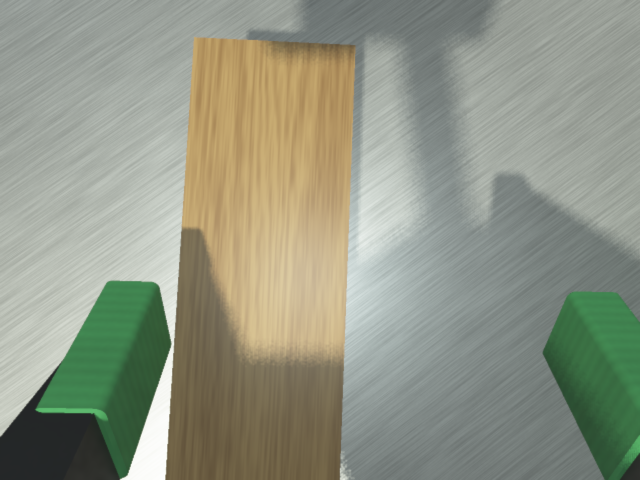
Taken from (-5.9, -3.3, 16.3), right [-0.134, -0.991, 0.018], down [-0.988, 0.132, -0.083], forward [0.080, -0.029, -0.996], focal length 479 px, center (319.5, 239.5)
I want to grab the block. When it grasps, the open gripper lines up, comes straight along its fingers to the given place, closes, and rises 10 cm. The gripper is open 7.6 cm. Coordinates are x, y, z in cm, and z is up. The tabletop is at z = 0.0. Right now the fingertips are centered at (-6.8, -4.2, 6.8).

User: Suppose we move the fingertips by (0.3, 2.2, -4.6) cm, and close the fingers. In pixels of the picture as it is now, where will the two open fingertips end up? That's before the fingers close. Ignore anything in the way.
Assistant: (135, 303) and (397, 309)

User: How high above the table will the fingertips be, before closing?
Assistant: 2.2 cm

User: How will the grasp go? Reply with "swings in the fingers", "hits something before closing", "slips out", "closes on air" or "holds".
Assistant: holds
